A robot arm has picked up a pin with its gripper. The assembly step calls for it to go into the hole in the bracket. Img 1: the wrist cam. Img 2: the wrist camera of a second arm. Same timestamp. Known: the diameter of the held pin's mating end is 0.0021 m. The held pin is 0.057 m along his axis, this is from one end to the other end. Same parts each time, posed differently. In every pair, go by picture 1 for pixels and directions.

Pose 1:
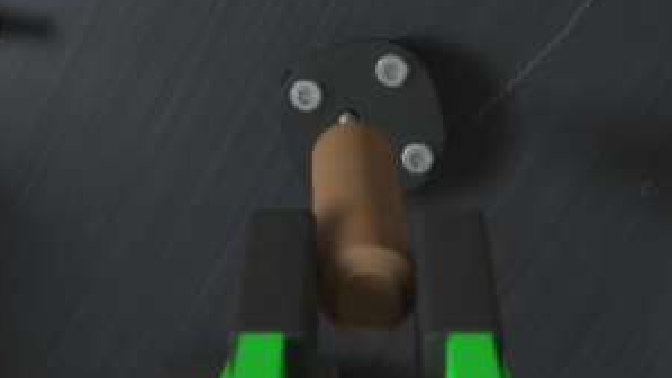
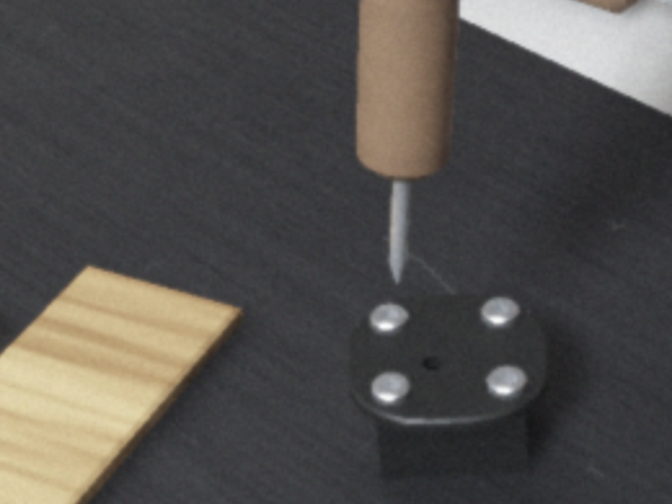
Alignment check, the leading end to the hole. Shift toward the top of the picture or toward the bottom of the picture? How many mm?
3.7 mm down

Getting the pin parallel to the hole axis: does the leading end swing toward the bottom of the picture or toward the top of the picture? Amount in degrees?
5 deg down

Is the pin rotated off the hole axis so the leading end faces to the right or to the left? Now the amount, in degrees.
4 deg left
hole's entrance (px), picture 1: [349, 117]
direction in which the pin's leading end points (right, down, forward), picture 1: [-0.05, -0.43, 0.90]
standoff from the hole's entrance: 11.8 mm

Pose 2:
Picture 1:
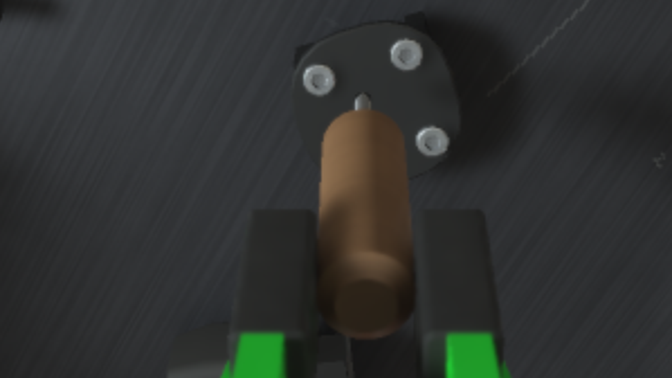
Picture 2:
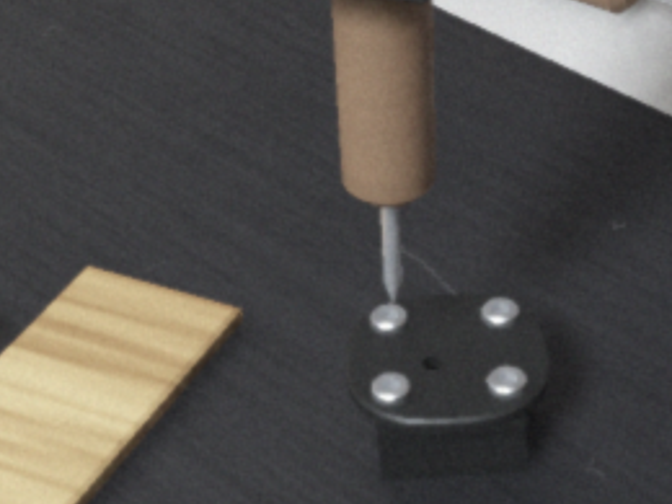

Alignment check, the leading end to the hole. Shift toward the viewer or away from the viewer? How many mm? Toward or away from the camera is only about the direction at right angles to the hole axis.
4.4 mm away

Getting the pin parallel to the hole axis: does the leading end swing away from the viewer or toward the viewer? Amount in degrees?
2 deg away

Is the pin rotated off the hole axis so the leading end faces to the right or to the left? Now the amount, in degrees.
1 deg left
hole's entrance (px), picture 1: [362, 100]
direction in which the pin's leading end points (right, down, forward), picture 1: [-0.01, -0.48, 0.88]
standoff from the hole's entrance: 8.8 mm
